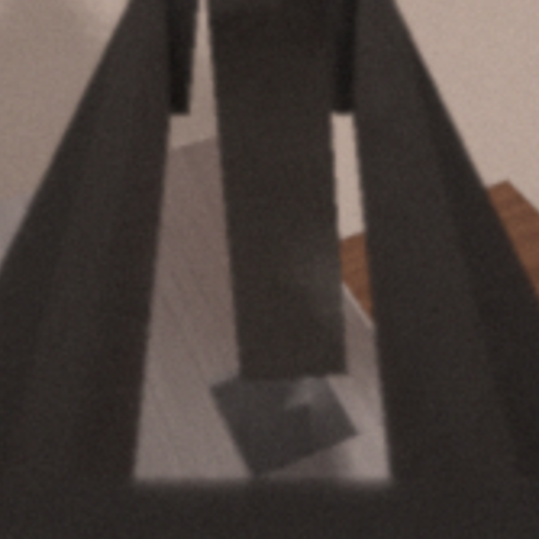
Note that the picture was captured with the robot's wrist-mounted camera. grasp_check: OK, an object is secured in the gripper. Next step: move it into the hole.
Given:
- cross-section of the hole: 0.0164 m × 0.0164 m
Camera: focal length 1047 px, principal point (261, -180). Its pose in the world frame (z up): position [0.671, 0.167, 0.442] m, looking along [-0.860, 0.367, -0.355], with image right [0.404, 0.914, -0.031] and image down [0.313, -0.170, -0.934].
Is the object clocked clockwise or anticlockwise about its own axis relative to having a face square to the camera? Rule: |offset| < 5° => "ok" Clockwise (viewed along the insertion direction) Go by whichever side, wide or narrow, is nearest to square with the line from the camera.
ok
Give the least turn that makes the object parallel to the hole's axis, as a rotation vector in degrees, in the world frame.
[0, 6, 0]
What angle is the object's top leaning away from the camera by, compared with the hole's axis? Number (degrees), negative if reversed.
5.2
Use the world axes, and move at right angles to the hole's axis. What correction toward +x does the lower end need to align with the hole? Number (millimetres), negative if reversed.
0.0
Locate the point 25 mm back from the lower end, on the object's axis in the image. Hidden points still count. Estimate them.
(280, 186)
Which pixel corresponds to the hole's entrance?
(282, 406)
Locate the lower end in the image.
(291, 338)
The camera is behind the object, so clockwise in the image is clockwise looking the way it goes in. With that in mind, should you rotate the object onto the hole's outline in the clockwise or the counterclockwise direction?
Rotate it in the counterclockwise direction.
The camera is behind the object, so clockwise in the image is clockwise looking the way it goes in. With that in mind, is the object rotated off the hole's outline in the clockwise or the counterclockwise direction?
It's rotated off in the clockwise direction.
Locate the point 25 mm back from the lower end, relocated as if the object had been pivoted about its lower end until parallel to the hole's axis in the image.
(287, 197)
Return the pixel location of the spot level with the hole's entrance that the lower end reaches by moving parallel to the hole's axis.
(293, 401)
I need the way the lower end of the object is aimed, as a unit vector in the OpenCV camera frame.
[0.07, 0.96, 0.27]
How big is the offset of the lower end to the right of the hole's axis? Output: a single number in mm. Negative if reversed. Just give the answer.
1.6
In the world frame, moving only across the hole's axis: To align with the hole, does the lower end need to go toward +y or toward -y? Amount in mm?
1.7 mm -y
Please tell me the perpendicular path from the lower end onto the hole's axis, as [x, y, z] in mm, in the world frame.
[0.0, -1.7, 0.0]
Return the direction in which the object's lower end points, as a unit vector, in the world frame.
[0.10, 0.00, -1.00]
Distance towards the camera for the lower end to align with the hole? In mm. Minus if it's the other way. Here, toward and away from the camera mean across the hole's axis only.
0.7
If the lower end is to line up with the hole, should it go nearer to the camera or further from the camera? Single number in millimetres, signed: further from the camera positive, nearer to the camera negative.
-0.7
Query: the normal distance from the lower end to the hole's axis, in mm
1.7
